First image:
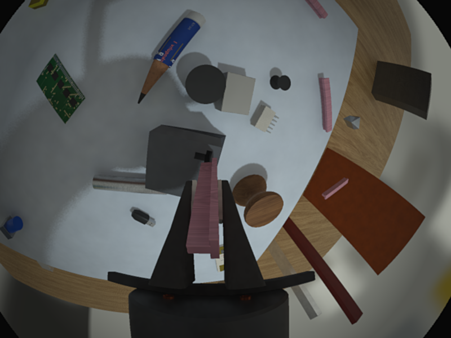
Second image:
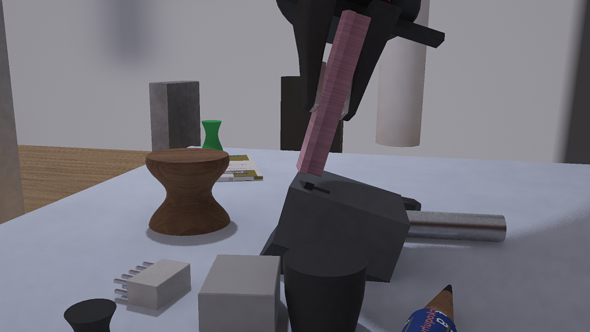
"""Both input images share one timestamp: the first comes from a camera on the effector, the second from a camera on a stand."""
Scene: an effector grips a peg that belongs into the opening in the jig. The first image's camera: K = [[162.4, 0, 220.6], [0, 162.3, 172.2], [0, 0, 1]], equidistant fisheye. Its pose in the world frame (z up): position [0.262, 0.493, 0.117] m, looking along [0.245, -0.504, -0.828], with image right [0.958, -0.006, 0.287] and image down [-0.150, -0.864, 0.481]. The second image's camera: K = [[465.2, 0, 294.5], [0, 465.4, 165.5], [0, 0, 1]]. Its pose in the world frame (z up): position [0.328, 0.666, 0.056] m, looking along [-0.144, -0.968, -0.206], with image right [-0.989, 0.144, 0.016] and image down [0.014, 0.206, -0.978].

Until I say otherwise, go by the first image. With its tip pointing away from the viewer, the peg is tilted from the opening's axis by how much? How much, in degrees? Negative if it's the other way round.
0
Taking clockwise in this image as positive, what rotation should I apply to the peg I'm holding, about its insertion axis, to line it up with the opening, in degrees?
+16°
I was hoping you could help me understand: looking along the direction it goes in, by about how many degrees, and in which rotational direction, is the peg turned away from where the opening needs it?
16° counterclockwise
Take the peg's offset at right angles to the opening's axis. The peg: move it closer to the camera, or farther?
Closer
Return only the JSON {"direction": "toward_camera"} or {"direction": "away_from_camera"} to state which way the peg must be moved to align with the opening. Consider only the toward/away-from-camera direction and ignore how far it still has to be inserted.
{"direction": "toward_camera"}
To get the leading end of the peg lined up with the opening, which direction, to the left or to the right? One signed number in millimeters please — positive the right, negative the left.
-6.4
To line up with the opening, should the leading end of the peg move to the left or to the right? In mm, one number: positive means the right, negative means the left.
-6.4
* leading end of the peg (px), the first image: [209, 165]
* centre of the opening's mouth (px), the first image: [202, 157]
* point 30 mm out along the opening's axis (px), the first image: [199, 172]
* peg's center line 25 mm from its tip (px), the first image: [208, 179]
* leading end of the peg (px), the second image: [308, 172]
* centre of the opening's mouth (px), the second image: [317, 188]
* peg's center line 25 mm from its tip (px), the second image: [323, 127]
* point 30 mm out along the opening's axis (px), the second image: [334, 133]
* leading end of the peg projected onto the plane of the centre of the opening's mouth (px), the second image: [305, 183]
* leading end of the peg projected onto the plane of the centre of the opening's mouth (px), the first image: [209, 162]
